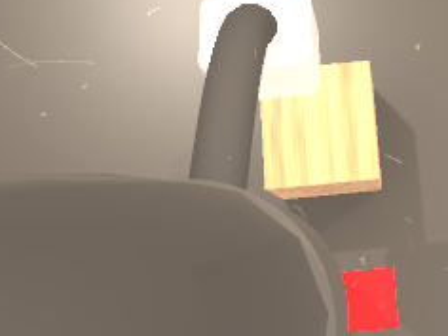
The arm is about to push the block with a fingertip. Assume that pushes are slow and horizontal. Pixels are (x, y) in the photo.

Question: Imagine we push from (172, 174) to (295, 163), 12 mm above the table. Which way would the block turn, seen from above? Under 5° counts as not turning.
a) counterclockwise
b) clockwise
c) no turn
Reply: a

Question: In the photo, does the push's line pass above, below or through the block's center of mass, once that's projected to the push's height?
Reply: Below it

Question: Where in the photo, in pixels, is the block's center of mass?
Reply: (324, 133)

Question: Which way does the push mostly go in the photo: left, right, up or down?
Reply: right
